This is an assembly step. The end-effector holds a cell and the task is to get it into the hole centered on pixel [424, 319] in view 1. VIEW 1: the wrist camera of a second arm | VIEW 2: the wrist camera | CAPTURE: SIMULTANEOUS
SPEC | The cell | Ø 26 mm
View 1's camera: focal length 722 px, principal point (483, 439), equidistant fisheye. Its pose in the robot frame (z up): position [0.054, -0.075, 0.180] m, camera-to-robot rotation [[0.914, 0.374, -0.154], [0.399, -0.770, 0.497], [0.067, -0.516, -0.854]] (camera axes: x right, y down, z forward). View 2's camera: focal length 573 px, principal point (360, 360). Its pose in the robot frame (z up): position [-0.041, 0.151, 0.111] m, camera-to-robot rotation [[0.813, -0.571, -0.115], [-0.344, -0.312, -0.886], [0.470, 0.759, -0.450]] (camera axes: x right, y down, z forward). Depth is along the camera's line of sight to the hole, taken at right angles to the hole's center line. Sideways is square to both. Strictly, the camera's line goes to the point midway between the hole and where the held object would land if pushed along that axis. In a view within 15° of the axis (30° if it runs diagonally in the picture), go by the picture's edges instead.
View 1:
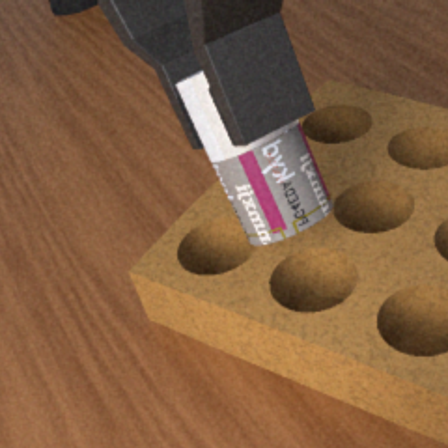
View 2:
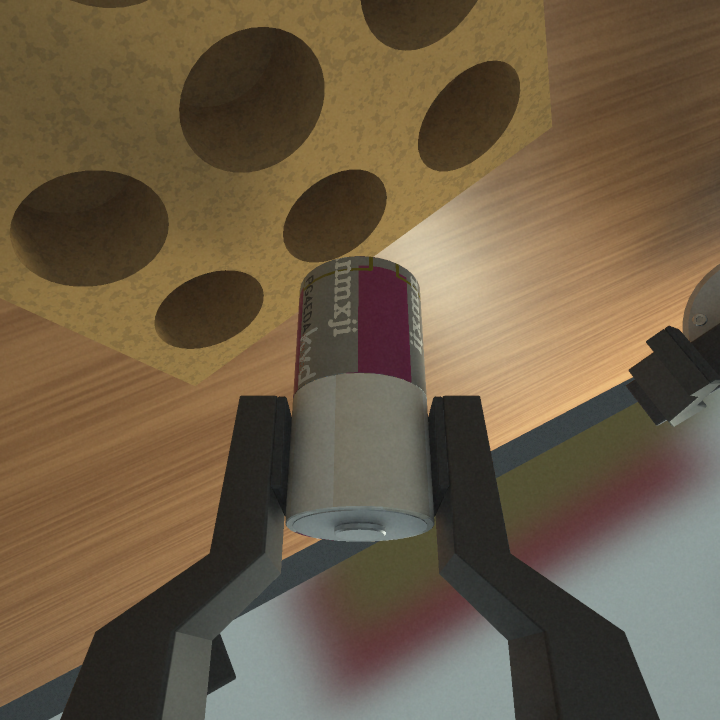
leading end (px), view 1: (291, 223)
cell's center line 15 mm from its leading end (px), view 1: (270, 176)
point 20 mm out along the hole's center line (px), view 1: (424, 270)
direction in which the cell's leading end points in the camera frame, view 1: [0.28, 0.74, 0.61]
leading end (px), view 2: (360, 293)
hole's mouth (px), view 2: (469, 120)
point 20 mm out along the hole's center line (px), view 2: (522, 174)
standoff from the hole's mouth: 20.5 mm
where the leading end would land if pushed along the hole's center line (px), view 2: (318, 230)
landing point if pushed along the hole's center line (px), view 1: (300, 273)
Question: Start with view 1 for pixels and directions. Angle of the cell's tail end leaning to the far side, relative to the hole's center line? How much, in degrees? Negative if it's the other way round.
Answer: +23.1
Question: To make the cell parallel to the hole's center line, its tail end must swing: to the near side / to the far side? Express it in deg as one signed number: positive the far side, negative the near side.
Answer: -23.1
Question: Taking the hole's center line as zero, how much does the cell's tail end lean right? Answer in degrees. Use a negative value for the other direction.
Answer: -16.4
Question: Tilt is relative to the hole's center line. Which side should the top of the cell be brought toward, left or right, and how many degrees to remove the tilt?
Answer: Right, 16.4°
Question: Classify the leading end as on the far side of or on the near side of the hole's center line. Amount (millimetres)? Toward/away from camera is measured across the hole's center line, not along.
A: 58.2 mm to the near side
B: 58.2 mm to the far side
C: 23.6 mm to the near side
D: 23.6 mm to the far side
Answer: D
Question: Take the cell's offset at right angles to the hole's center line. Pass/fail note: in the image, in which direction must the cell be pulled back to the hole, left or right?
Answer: Right
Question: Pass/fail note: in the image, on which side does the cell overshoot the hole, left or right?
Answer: Left
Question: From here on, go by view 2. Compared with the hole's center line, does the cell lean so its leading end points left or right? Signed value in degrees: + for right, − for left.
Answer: +24.7
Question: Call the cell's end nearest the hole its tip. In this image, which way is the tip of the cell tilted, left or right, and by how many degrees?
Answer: Right, 24.7 degrees
